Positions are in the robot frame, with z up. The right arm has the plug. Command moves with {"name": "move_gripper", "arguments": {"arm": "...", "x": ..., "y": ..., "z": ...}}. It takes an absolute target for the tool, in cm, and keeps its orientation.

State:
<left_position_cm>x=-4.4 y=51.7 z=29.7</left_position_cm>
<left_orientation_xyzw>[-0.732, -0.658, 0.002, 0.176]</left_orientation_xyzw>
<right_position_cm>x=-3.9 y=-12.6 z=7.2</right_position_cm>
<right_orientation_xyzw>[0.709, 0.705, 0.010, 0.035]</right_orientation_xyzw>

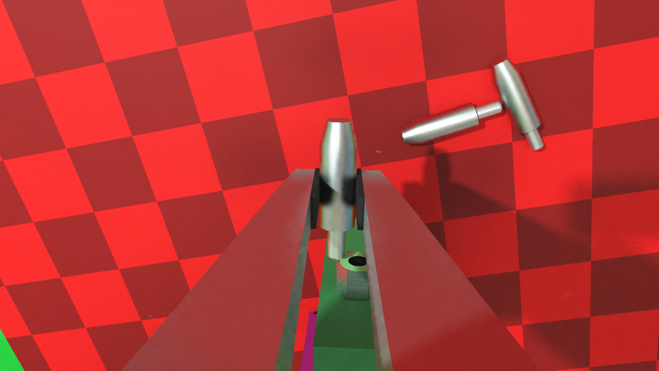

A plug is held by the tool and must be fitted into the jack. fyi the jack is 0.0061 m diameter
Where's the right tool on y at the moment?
-12.6
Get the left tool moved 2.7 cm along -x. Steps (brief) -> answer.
Now at x=-4.4 y=51.7 z=29.7
Move by x=-2.7 y=0.0 z=0.0
x: -4.4 - 2.7 = -7.1
y: 51.7 + 0.0 = 51.7
z: 29.7 + 0.0 = 29.7
Answer: {"name": "move_gripper", "arguments": {"arm": "left", "x": -7.1, "y": 51.7, "z": 29.7}}
